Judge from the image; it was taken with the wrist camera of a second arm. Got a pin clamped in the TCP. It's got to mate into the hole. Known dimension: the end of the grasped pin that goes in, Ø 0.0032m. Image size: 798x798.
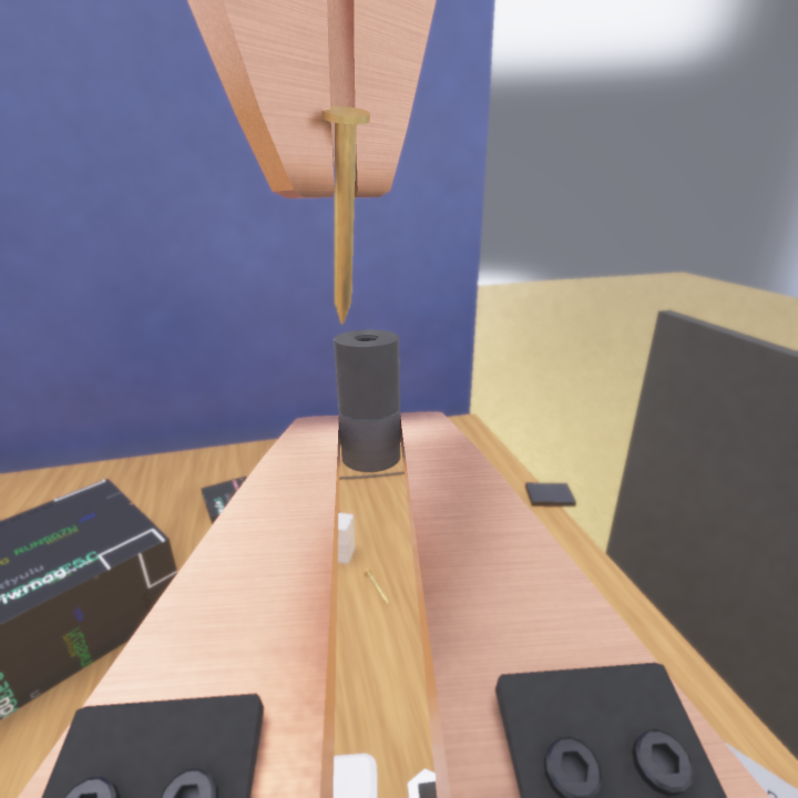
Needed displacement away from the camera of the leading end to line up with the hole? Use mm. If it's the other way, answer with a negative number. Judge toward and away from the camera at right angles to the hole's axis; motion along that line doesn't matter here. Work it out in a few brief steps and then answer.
Leading end at [342, 323], hole at [366, 337]
Gap along the axis ≈ 0.6 mm
Pushed straight in, it lands at [342, 326]
Its miss has a component of 11.9 px farther from the camera
Scale that way ≈ 1.34 px/mm
Offset = 11.9 / 1.34 = 8.9 mm
=> -8.9
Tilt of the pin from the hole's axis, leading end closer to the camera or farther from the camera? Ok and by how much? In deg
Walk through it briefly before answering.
If it were straight, the pin would be seen about 77° from end-on
It's seen about 59° from end-on
Its back end leans 77 - 59 = 18° closer to the camera, so its leading end points farther from the camera
=> 18° farther
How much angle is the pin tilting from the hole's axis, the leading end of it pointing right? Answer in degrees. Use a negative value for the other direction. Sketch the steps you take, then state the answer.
Leading end at [342, 323]
30 mm back along its center line: [345, 153]
If it were straight, that would be at [331, 147]
The difference has a component of 13.7 px right
At about 6.29 px/mm, that's 13.7 / 6.29 = 2.2 mm
Its back end leans asin(2.2 / 30) = 4° that way, so its leading end points left
=> -4
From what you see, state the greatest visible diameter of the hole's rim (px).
20
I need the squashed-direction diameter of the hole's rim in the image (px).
5
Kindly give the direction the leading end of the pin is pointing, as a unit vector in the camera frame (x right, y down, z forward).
[-0.09, 0.76, 0.64]
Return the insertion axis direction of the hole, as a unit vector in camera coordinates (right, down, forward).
[0.02, 0.93, 0.38]
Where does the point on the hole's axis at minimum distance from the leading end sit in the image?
[366, 334]
